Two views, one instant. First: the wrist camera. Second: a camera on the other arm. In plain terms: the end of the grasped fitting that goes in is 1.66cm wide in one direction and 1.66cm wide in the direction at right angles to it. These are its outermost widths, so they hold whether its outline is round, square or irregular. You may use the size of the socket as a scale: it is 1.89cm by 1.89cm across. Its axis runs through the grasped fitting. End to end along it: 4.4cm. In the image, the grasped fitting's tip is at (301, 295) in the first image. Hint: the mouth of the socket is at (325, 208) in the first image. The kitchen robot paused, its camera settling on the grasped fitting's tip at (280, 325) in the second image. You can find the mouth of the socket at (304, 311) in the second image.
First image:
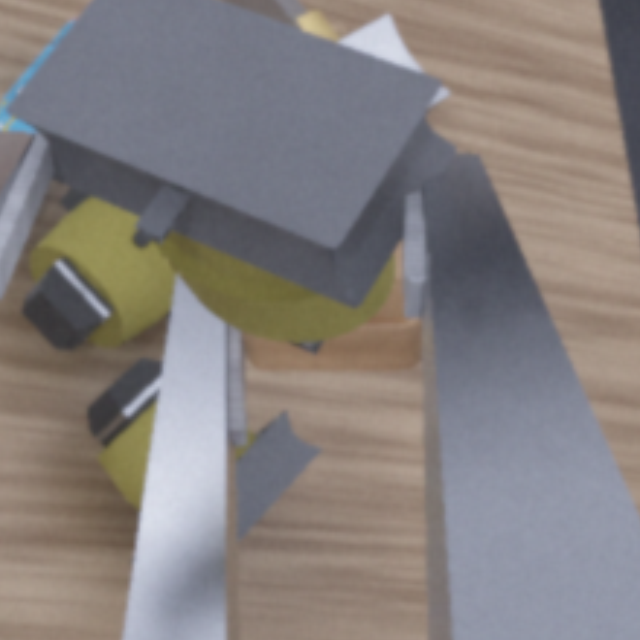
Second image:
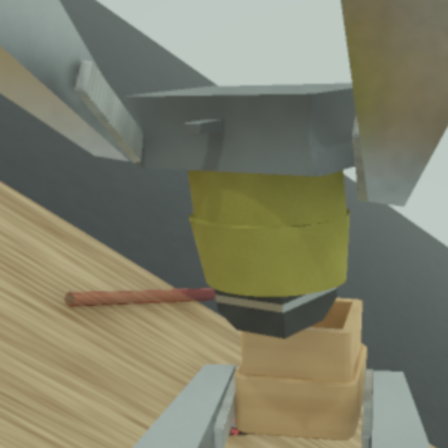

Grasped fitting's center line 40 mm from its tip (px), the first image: (229, 119)
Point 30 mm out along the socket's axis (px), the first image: (304, 75)
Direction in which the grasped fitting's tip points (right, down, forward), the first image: [0.14, 0.56, 0.82]
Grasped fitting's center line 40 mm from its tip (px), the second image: (257, 114)
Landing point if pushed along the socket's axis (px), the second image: (280, 334)
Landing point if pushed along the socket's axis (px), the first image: (302, 302)

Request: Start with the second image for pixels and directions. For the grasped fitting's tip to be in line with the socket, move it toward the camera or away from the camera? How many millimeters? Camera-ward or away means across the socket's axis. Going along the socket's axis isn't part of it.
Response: Away, 14.3 mm

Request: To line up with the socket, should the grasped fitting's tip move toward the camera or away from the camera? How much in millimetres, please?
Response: Away, 14.3 mm

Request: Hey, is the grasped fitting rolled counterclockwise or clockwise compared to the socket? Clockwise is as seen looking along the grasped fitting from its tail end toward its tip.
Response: Clockwise

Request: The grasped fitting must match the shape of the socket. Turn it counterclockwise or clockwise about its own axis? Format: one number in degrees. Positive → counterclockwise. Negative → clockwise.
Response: 28.5

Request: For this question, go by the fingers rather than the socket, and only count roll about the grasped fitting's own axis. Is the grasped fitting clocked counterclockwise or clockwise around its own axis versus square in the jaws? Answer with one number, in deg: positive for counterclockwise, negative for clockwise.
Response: -28.1

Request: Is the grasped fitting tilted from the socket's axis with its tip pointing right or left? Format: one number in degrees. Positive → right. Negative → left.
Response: 6.0

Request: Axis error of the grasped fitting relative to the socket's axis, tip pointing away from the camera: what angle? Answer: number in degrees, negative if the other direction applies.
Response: -0.9
